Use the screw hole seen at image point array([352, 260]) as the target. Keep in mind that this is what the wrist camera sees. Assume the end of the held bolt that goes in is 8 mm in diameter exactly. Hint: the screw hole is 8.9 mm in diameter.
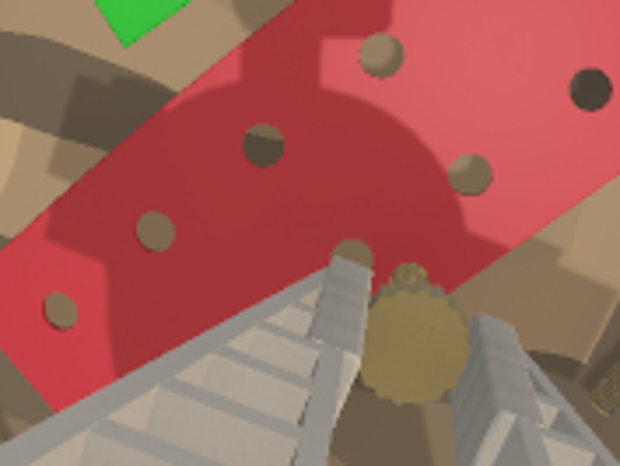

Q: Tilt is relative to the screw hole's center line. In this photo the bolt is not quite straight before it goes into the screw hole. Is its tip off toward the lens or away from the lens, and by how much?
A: Away from the lens, 3°
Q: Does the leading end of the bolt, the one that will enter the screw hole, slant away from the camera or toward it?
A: away
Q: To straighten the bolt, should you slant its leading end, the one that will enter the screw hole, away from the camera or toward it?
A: toward
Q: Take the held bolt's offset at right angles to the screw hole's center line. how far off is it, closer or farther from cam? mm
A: farther, 3 mm
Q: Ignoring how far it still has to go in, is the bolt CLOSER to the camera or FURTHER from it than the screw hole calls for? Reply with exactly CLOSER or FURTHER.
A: FURTHER
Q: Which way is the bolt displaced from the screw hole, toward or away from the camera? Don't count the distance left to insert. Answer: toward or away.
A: away
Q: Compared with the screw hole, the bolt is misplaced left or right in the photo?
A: Right
